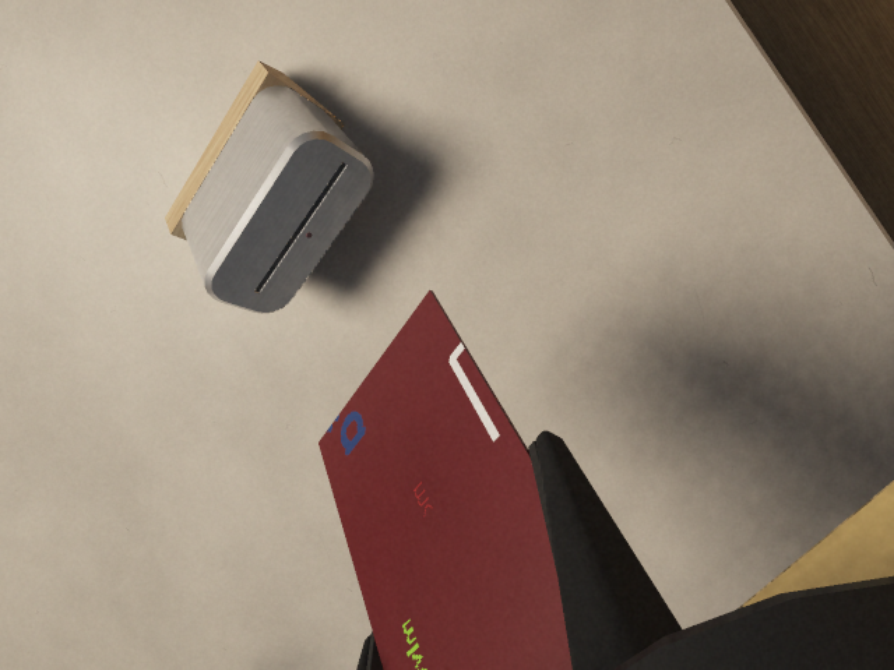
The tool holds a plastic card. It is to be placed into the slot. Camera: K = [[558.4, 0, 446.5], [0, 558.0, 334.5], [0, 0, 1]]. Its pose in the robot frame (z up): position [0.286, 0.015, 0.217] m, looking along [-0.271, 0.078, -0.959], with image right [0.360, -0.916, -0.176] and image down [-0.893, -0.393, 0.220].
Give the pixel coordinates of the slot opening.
[299, 230]
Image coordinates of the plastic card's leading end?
[370, 371]
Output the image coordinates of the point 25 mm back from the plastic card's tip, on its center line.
[403, 450]
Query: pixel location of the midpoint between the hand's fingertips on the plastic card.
[453, 548]
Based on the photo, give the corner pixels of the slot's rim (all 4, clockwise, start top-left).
[341, 164], [345, 166], [260, 291], [256, 290]
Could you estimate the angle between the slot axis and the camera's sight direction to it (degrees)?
36
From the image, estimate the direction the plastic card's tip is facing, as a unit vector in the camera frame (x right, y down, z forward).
[-0.38, -0.65, 0.66]
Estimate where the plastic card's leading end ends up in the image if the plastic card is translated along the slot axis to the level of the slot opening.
[281, 221]
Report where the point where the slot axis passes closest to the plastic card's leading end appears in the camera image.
[390, 377]
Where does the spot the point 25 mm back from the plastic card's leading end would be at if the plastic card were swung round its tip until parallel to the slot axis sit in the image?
[416, 447]
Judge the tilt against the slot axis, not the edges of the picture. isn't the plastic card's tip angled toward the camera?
no
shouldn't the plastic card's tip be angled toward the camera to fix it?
yes
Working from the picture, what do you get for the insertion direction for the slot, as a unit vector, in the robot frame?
[0.23, 0.74, -0.63]
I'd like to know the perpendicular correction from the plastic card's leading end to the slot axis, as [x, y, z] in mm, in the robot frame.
[-1.6, -4.3, -5.6]
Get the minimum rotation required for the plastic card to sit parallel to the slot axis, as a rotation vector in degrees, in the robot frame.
[6, 0, 3]
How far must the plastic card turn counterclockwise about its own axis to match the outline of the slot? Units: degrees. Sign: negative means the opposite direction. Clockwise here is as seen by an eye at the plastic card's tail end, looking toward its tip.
-6
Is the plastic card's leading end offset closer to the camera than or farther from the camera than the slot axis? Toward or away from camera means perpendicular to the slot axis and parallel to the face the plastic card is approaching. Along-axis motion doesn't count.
closer
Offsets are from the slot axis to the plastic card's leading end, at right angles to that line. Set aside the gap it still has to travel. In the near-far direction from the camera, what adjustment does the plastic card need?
Move it farther from the camera.
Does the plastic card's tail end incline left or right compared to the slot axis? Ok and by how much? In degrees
6° left
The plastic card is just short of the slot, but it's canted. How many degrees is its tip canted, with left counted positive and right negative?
-6°
